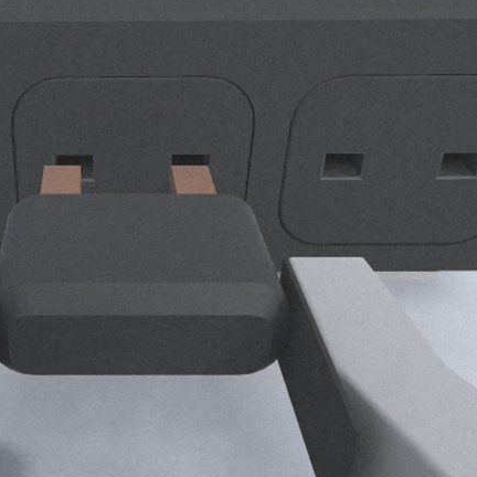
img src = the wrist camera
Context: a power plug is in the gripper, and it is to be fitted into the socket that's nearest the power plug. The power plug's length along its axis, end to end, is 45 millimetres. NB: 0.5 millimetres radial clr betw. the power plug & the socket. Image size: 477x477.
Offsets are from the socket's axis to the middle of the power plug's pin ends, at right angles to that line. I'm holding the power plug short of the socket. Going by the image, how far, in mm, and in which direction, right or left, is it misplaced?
1.3 mm, left
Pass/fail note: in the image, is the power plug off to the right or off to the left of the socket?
Off to the left
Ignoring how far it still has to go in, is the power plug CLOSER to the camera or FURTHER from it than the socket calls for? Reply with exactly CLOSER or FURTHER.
CLOSER
